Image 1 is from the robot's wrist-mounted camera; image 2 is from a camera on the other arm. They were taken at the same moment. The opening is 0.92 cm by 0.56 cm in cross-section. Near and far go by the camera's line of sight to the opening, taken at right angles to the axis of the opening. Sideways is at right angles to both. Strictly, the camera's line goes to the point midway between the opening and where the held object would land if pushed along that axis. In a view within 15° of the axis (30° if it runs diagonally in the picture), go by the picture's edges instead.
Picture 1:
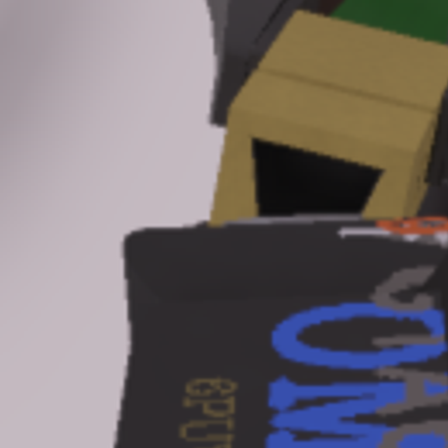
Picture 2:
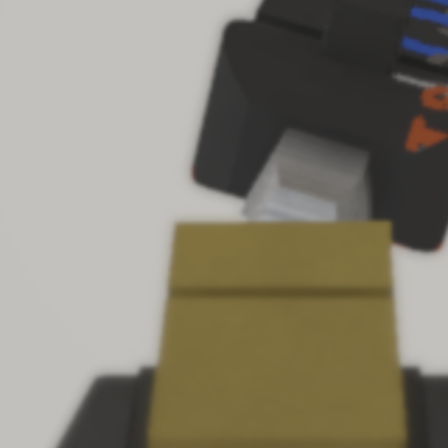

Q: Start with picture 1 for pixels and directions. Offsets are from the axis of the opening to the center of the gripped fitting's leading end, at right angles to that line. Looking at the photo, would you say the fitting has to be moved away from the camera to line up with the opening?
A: Yes
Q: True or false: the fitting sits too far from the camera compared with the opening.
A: False
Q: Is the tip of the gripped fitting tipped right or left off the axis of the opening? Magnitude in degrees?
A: 10° left
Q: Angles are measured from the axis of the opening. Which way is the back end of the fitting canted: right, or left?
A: It's canted right.
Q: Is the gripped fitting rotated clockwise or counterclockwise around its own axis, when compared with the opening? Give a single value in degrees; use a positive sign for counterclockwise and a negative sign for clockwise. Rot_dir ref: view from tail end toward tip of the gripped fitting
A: 13
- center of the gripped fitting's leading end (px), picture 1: [295, 241]
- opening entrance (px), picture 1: [310, 191]
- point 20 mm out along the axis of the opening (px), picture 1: [246, 307]
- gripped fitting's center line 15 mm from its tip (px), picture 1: [293, 343]
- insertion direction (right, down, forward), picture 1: [0.20, -0.38, 0.90]
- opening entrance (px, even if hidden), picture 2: [282, 288]
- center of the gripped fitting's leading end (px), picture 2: [301, 217]
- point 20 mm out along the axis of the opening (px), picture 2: [285, 142]
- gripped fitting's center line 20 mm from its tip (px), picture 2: [353, 94]
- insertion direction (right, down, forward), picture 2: [0.00, 0.44, -0.90]
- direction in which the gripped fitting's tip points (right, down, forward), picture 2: [-0.19, 0.42, -0.89]
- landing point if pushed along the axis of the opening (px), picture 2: [301, 308]
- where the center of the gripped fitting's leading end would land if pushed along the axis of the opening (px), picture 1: [330, 177]
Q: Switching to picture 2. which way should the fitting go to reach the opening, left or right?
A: left
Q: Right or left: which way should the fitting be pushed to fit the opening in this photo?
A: It should be pushed to the left.
